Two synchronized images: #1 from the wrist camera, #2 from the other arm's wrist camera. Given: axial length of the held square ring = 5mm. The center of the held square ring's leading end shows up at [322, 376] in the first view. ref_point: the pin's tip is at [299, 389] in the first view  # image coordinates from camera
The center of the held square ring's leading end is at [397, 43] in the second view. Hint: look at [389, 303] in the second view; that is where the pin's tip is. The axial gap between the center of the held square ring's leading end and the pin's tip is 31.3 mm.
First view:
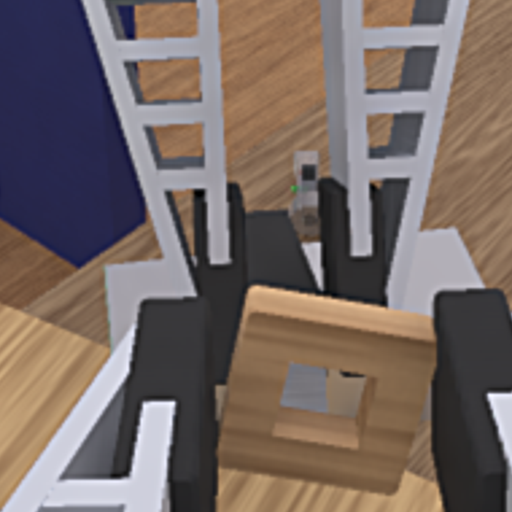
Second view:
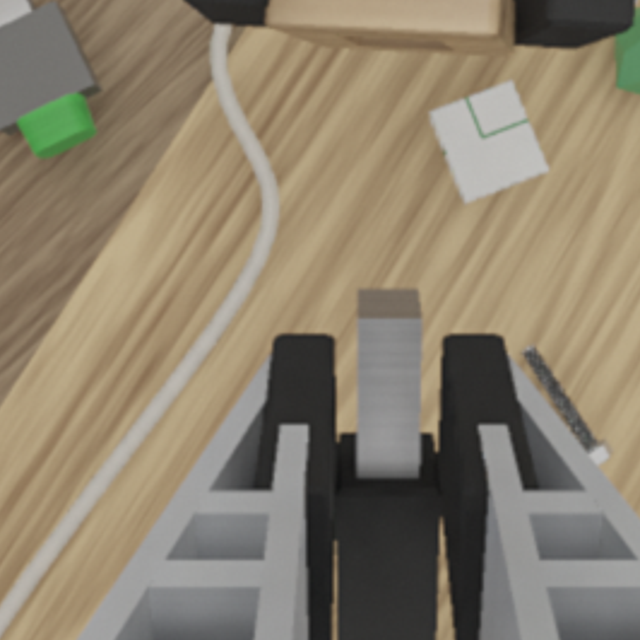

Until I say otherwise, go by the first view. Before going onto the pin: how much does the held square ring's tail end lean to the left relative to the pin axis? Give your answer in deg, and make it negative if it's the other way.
8.1

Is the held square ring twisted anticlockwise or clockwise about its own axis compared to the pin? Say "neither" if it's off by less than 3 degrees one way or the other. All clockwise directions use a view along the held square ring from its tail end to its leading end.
clockwise

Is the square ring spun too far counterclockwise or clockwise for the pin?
Clockwise

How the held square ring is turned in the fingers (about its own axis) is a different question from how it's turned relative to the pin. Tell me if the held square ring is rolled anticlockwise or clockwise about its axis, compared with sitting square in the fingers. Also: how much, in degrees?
13.2 degrees clockwise

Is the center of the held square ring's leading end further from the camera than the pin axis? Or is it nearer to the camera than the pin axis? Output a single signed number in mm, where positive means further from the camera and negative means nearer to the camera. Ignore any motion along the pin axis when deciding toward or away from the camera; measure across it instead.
-12.0

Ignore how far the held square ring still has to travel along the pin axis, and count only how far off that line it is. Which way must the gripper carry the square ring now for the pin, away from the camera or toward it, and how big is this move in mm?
Away from the camera, 12.0 mm.

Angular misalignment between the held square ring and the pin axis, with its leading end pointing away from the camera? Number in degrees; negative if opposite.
-16.8

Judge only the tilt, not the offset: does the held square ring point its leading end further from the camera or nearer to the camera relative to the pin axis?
nearer
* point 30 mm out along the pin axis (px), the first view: [327, 492]
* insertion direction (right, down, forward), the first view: [-0.04, -0.04, 1.00]
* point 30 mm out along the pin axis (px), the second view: [392, 26]
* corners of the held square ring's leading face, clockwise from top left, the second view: [261, 26], [496, 37], [513, 57], [320, 47]
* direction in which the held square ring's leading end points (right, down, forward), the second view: [-0.07, 1.00, 0.01]
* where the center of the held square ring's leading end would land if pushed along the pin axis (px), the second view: [393, 364]
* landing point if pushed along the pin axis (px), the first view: [295, 292]
